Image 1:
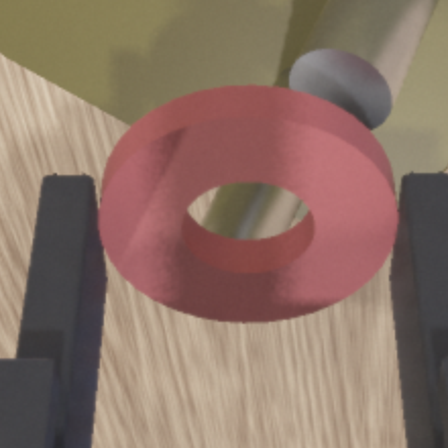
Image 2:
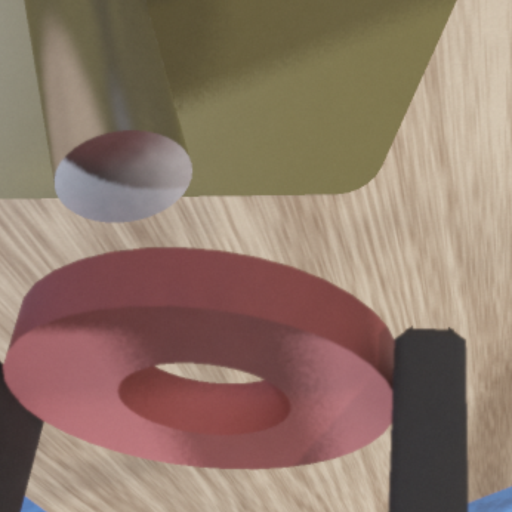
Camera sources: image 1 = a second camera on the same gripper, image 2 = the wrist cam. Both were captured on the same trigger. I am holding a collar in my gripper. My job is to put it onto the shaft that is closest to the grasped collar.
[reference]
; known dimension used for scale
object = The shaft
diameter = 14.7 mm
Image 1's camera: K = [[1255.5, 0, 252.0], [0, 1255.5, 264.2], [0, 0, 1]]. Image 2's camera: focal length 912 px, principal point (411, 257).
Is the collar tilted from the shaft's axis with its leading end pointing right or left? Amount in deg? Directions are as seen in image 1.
left, 19 deg
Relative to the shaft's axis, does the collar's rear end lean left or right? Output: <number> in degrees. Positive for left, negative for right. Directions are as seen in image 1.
-19
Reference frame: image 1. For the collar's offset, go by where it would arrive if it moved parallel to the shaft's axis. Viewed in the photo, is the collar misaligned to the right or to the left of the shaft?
Left
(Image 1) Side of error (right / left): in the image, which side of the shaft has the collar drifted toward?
Left
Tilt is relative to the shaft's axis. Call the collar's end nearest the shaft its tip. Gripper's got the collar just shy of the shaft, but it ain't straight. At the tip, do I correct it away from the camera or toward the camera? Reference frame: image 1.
Toward
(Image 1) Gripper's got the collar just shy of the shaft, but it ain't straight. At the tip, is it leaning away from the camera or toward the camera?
Away
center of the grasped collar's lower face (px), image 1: (248, 195)
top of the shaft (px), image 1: (340, 92)
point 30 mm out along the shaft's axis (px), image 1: (264, 250)
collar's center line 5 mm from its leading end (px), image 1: (248, 224)
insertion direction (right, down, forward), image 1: [0.35, -0.72, 0.60]
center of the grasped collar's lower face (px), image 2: (214, 347)
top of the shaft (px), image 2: (125, 178)
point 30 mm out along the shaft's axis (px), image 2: (177, 413)
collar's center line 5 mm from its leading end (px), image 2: (206, 394)
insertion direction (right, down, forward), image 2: [-0.33, -0.77, 0.54]
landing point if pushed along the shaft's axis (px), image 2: (169, 176)
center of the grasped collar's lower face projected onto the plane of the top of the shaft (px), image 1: (308, 76)
